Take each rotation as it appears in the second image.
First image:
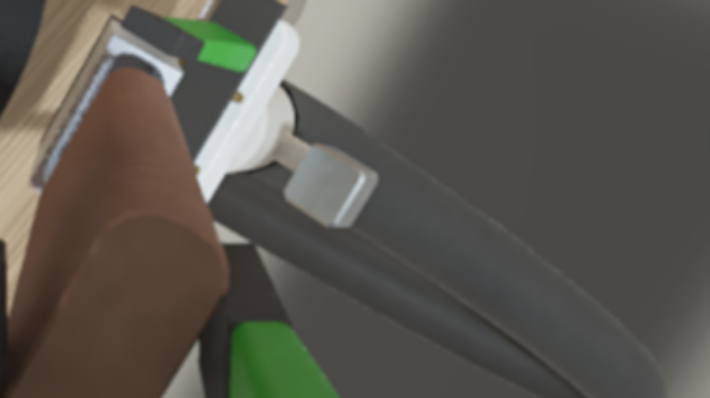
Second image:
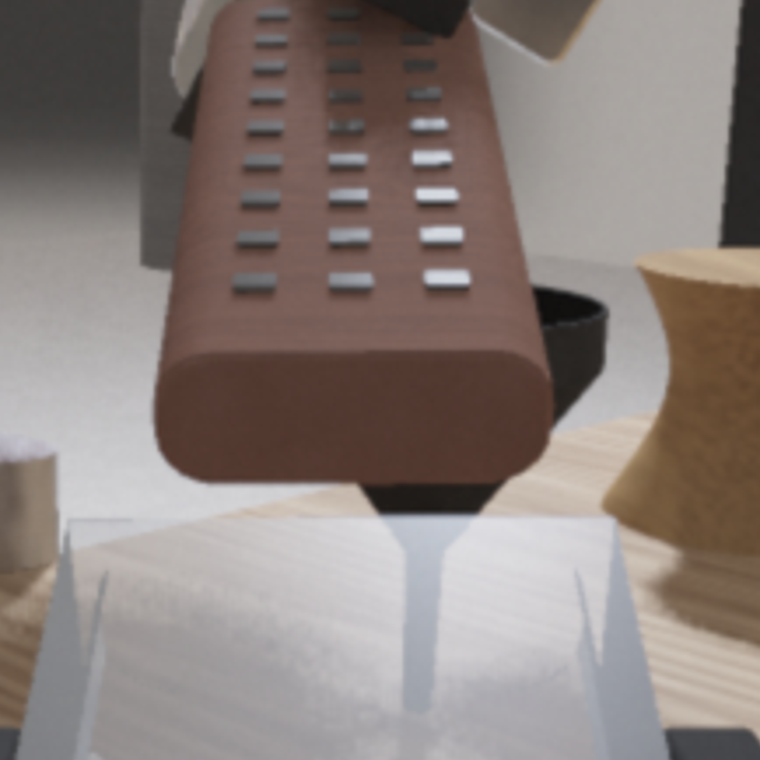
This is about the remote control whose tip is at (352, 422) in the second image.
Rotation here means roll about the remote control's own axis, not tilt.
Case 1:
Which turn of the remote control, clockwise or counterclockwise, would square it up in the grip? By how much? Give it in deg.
clockwise, 29°
